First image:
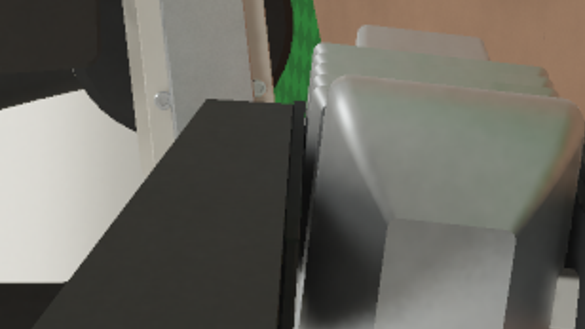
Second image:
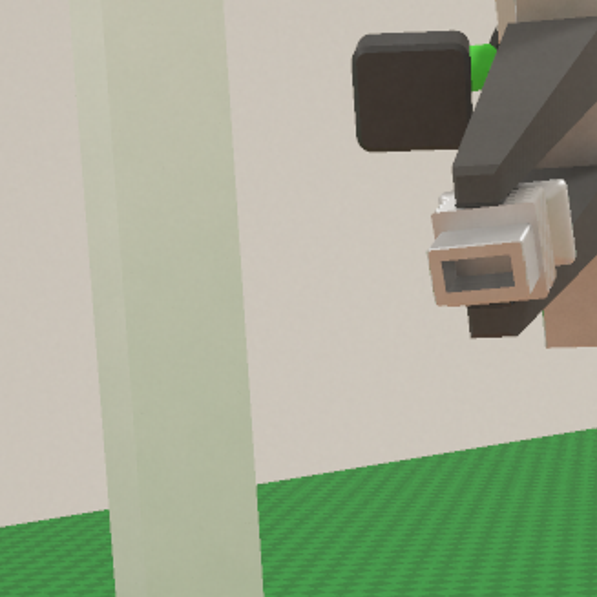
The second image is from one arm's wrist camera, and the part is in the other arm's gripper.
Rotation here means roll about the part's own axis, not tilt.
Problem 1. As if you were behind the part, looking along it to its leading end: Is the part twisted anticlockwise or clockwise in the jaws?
clockwise

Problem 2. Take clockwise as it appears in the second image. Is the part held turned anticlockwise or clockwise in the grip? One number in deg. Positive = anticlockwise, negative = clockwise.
3.0

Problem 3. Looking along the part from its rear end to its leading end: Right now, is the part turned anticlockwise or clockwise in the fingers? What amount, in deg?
clockwise, 3.0 degrees

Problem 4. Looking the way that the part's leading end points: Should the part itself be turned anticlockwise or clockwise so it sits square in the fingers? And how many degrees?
anticlockwise, 3.0 degrees
